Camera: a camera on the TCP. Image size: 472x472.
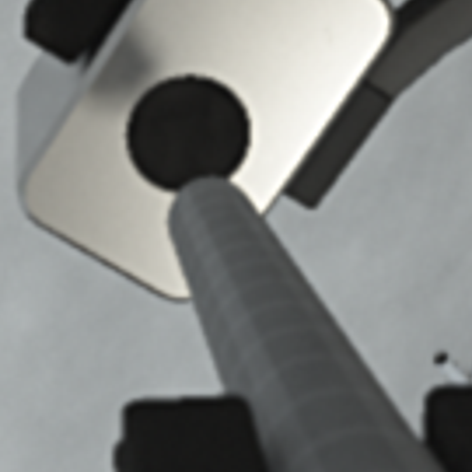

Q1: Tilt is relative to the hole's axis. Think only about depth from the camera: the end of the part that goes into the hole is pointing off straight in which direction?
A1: Away from the camera
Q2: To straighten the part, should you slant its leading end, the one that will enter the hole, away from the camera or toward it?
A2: toward
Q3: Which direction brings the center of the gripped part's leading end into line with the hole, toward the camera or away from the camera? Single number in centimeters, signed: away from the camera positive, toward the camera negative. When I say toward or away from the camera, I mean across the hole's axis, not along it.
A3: -0.27
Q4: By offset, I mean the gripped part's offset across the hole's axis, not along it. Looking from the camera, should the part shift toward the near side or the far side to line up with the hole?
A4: Near side
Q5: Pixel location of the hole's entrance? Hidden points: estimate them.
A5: [188, 135]
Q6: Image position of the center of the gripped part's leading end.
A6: [211, 222]
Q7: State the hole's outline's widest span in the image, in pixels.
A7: 128 px
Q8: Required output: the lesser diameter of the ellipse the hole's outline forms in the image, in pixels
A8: 120 px
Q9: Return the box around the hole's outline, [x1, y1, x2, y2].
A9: [125, 74, 252, 195]
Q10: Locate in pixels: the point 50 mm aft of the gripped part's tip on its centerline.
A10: [259, 314]
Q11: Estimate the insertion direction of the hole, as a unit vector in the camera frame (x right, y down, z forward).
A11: [-0.01, -0.35, 0.94]
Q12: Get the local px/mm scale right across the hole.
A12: 8.4
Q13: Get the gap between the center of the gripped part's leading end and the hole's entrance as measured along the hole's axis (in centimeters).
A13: 2.23 cm
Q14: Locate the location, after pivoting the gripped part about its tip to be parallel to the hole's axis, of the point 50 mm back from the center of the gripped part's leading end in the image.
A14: [272, 430]
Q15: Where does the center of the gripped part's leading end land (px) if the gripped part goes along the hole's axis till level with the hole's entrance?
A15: [193, 156]
